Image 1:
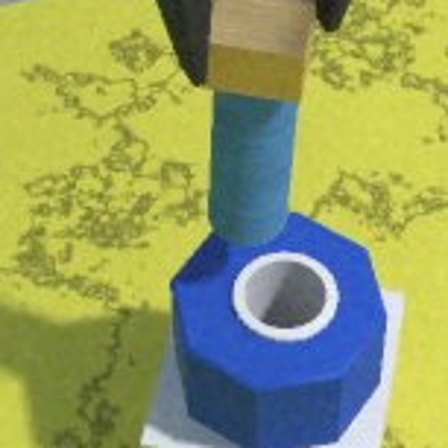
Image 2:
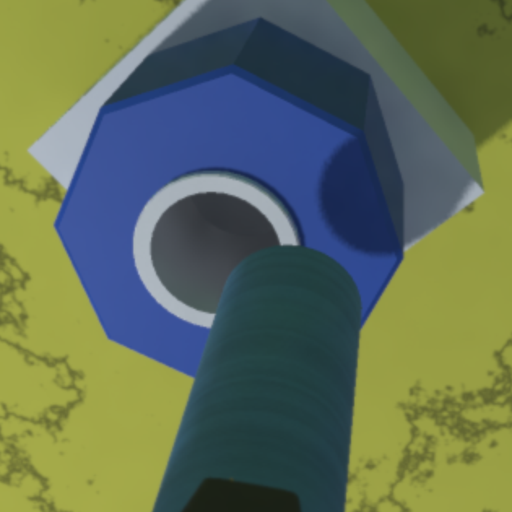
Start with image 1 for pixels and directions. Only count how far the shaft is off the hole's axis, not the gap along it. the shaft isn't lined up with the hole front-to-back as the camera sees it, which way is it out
back, away from the camera
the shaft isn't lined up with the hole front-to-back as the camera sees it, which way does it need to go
forward, toward the camera
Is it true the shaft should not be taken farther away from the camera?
Yes
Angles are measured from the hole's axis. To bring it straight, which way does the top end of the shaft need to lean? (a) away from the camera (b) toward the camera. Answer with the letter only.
b
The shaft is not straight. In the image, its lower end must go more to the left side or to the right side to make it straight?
right
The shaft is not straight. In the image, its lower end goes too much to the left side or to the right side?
left
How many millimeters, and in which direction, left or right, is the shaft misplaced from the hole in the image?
14 mm, left
